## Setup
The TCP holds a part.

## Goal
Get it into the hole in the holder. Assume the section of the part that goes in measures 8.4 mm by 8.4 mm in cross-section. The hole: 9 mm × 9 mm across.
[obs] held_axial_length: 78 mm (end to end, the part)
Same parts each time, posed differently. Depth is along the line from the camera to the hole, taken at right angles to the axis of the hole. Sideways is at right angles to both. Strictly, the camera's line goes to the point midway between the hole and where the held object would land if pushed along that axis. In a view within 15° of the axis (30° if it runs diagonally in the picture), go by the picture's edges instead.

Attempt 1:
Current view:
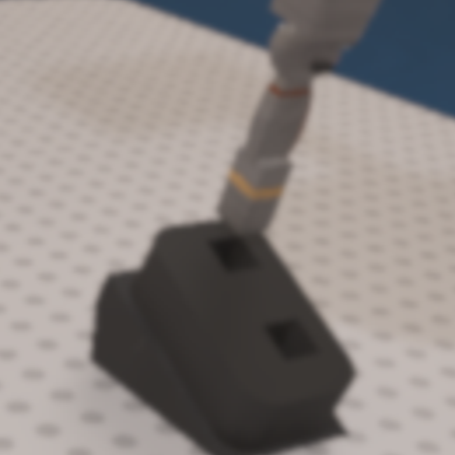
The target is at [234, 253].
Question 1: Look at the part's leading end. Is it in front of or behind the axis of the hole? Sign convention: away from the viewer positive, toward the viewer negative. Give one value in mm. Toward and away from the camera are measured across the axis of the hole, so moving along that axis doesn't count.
5.0
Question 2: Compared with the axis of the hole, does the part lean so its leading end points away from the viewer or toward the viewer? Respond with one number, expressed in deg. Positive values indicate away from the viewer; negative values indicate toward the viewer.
-10

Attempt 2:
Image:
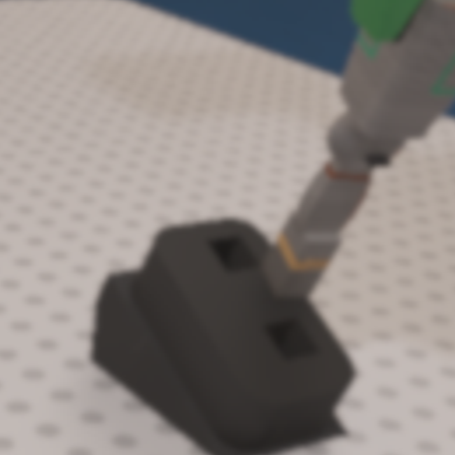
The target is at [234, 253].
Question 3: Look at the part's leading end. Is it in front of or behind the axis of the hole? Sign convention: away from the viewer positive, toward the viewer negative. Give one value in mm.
-1.0
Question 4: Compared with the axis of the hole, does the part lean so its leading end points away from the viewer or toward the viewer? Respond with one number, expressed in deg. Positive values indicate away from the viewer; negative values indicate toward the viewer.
0
